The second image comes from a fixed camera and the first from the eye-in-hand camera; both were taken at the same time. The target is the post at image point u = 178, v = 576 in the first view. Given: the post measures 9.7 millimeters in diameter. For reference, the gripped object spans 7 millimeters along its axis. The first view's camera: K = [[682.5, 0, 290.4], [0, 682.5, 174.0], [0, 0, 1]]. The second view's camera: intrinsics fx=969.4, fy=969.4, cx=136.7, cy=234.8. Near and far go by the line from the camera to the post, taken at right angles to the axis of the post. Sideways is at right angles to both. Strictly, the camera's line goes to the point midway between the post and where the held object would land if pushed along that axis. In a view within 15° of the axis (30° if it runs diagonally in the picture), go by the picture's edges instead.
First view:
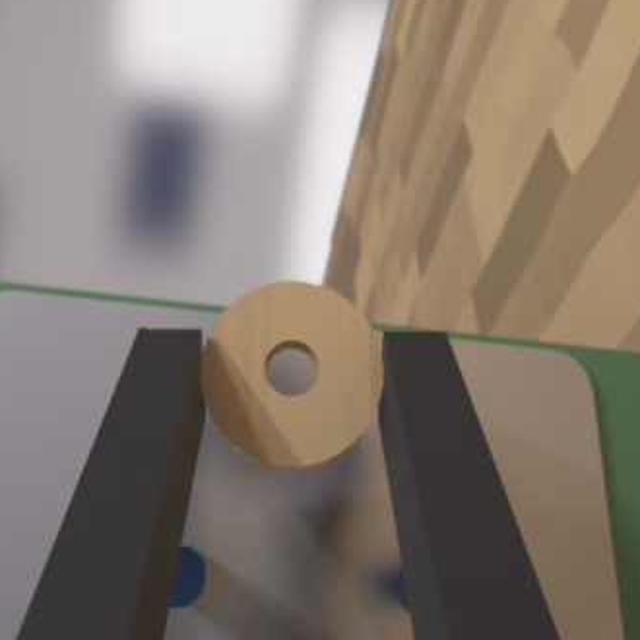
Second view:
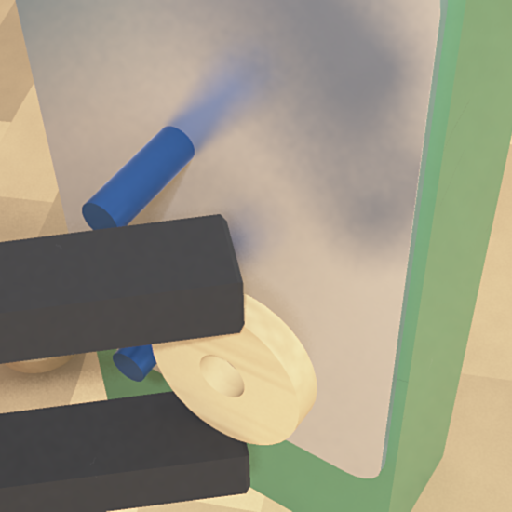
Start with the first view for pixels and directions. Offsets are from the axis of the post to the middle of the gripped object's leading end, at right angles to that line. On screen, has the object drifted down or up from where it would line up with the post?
Up
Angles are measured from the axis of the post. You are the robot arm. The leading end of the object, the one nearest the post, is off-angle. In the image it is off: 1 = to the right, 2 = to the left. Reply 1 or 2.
1
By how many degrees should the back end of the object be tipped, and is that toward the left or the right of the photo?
7°, toward the right.
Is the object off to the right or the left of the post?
It's off to the right.
